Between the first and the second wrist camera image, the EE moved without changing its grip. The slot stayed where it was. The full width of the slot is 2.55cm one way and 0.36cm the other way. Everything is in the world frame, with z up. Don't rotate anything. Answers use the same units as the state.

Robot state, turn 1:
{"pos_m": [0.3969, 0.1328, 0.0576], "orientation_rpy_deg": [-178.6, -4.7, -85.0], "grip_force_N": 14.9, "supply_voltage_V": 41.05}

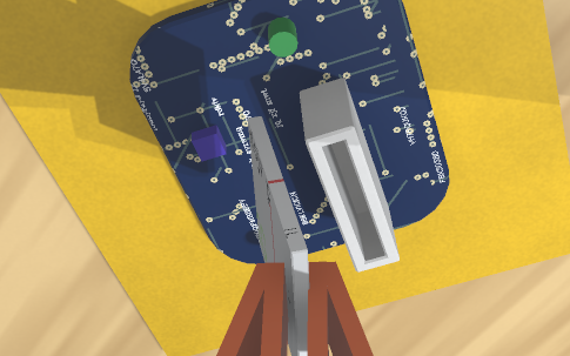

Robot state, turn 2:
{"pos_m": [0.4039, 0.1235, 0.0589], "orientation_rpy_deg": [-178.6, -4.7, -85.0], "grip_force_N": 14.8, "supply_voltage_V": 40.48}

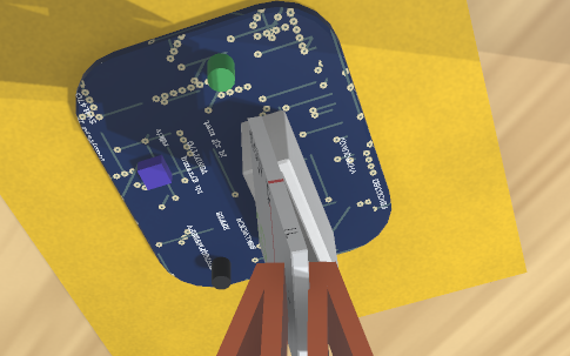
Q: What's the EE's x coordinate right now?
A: 0.4039
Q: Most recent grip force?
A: 14.8 N
